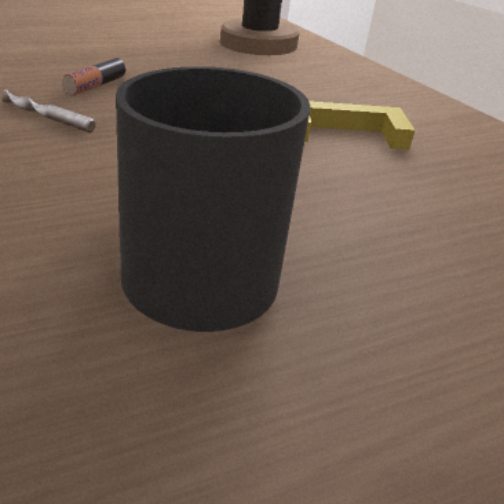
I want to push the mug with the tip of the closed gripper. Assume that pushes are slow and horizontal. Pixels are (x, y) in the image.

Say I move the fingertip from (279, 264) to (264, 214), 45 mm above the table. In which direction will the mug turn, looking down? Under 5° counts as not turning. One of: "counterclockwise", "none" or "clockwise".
counterclockwise
